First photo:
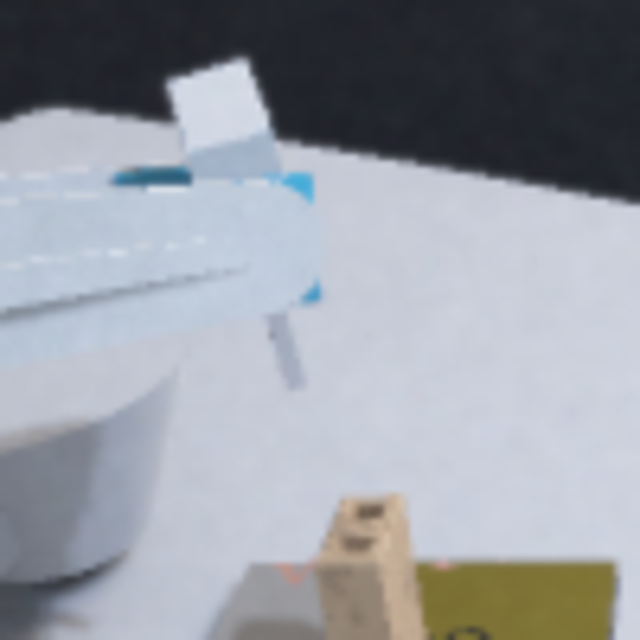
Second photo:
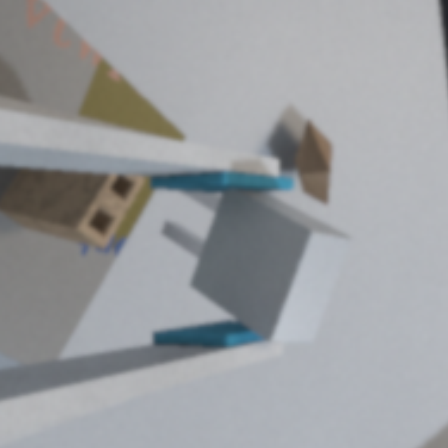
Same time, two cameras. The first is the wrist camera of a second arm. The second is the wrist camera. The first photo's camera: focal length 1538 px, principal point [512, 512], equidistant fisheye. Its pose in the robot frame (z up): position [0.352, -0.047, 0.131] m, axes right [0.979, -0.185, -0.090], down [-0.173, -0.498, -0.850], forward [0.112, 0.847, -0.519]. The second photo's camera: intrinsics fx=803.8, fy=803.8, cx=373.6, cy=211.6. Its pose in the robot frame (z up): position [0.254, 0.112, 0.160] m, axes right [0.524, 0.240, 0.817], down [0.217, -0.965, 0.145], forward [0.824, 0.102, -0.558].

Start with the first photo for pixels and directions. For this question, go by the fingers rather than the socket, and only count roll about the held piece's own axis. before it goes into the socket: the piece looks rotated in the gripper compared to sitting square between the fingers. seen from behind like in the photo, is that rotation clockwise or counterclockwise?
clockwise

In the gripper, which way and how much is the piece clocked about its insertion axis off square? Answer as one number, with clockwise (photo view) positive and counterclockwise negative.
9°

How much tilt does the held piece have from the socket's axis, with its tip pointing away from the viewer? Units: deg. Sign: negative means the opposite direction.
13

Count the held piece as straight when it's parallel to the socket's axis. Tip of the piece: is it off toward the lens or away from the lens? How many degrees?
Away from the lens, 13°

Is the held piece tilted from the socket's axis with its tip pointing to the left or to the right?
right

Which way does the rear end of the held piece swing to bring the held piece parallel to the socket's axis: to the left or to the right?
right

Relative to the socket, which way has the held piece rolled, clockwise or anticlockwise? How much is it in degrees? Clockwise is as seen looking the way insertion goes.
anticlockwise, 23°

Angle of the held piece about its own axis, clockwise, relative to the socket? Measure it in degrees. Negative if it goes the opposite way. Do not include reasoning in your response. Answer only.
-23

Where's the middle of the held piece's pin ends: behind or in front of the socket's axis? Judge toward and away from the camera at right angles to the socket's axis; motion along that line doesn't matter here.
behind

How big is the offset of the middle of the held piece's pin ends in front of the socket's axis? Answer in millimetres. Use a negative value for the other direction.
-1.6
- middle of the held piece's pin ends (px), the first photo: [288, 363]
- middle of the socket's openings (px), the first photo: [359, 526]
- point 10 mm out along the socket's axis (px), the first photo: [348, 457]
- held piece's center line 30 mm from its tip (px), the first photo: [228, 149]
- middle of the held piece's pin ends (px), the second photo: [176, 206]
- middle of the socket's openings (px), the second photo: [112, 203]
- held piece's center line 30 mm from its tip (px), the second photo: [286, 273]
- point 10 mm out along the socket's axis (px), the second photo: [146, 210]
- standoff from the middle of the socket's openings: 23.0 mm
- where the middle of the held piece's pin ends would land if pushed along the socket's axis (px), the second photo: [93, 188]
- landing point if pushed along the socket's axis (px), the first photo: [318, 527]

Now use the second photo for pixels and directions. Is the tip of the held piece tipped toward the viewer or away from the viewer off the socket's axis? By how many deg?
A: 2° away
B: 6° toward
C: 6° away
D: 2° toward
C

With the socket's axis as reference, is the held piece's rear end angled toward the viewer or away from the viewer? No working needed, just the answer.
toward
